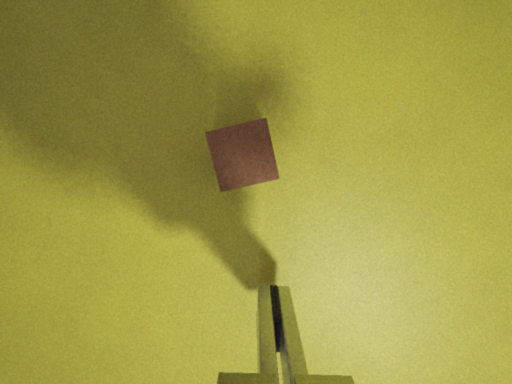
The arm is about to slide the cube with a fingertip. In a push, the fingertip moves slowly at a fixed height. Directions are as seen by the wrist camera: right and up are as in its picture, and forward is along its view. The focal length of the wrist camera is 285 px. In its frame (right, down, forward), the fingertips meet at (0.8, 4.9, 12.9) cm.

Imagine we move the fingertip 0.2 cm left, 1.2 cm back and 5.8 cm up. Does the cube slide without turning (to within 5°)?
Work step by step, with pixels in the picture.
The push goes from (272, 300) to (270, 168).
In the picture, it goes mostly up.
The center of mass is at (244, 153).
The push's line passes right of the center of mass.
Pushing up, right of the center of mass, turns it counterclockwise.
Answer: No.

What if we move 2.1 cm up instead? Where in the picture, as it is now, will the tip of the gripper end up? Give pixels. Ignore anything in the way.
(272, 253)
